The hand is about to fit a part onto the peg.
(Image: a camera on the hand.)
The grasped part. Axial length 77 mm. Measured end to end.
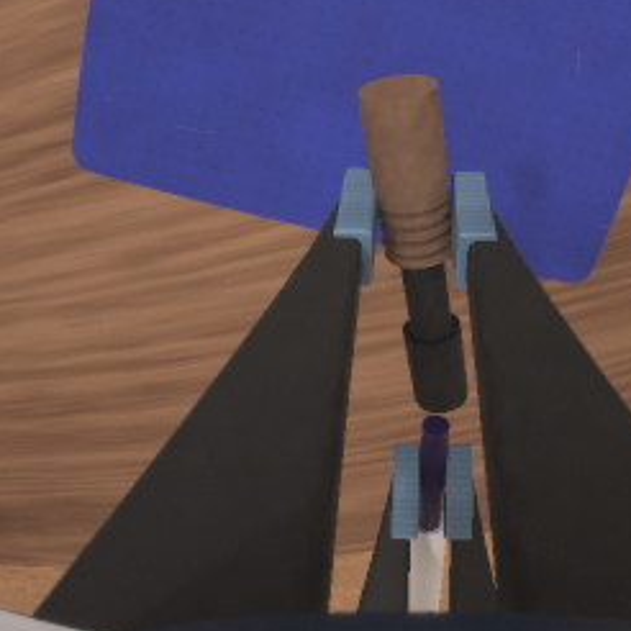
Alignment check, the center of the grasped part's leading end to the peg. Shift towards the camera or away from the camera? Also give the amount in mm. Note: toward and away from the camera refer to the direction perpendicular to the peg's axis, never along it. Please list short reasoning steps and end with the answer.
Leading end at (441, 395), peg at (435, 424)
Gap along the axis ≈ 11.9 mm
Pushed straight on, it lands at (439, 428)
Its miss has a component of 3.4 px towards the camera
Scale that way ≈ 2.82 px/mm
Offset = 3.4 / 2.82 = 1.2 mm
Answer: 1.2 mm away
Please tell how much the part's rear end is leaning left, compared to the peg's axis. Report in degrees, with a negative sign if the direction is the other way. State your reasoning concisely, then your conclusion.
Leading end at (441, 395)
50 mm back along its center line: (415, 215)
If it were straight, that would be at (454, 214)
The difference has a component of 38.7 px left
At about 4.97 px/mm, that's 38.7 / 4.97 = 7.8 mm
Its rear end leans asin(7.8 / 50) = 9° that way, so its leading end points right
Answer: +9
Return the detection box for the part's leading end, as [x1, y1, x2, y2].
[414, 377, 468, 413]
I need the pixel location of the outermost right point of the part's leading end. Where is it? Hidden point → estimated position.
(468, 393)
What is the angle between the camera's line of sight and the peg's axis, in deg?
44
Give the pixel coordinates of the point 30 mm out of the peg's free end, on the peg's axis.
(442, 334)
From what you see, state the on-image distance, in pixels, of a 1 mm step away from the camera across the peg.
2.8
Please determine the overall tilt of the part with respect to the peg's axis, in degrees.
9
